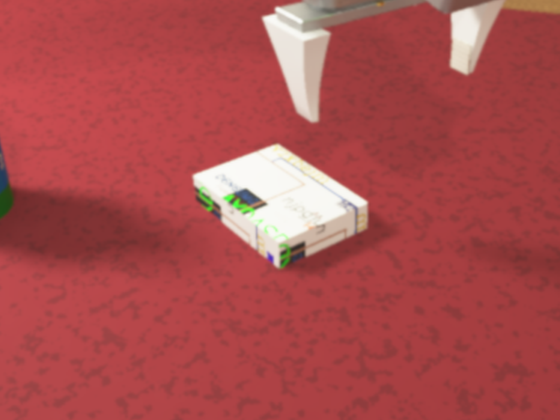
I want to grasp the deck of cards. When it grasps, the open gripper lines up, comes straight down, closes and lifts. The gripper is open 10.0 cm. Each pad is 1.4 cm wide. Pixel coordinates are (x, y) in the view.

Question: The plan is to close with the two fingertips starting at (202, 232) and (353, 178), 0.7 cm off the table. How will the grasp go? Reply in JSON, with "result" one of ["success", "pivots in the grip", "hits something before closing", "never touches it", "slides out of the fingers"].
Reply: {"result": "success"}
